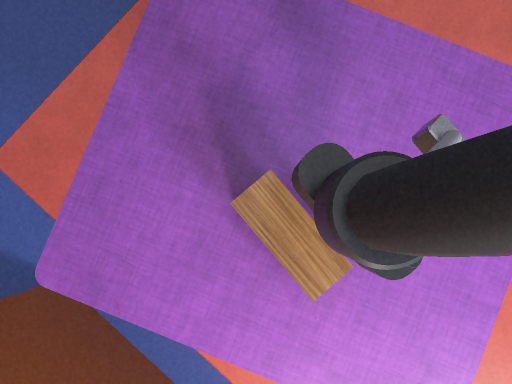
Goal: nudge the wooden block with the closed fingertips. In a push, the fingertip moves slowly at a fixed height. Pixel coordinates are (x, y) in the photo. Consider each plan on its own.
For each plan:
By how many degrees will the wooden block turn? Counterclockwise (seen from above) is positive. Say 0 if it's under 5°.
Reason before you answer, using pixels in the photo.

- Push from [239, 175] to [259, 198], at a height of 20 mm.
Center of mass: [288, 233]
The line of the push goes through the center of mass.
That leaves almost no lever to turn it.
Answer: 0

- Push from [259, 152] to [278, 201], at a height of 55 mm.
Center of mass: [288, 233]
Looking along the push, its line passes 1 mm left of the center of mass.
That leaves almost no lever to turn it.
Answer: 0
